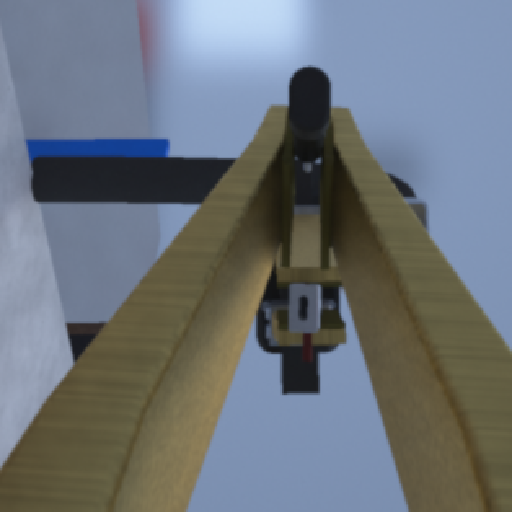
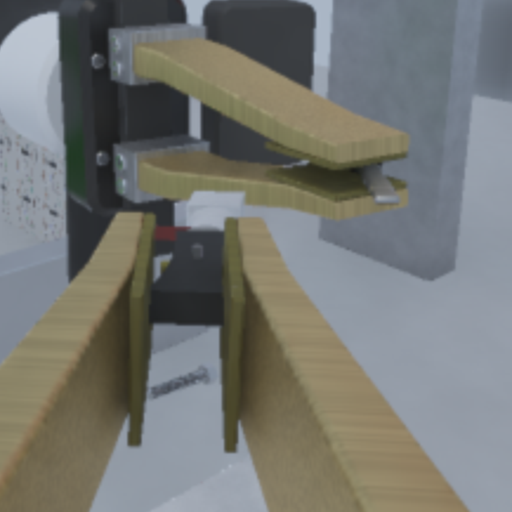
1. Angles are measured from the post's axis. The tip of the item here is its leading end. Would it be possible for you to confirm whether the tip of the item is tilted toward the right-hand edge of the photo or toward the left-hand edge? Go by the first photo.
It is tilted toward the left-hand edge.
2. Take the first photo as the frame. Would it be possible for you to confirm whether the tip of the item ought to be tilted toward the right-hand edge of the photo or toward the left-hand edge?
It ought to be tilted toward the right-hand edge.
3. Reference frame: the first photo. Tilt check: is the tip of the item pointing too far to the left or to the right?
left
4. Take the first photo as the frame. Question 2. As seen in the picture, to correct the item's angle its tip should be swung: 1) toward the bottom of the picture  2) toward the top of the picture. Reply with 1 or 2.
1
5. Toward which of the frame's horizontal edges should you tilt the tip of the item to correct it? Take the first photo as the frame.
Toward the bottom edge
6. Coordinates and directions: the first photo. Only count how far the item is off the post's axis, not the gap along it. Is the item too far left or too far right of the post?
left
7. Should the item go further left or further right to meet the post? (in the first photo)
right
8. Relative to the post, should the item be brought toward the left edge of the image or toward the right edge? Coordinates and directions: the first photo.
It should be brought toward the right edge.
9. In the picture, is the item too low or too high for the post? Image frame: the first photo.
It's too low in the picture.
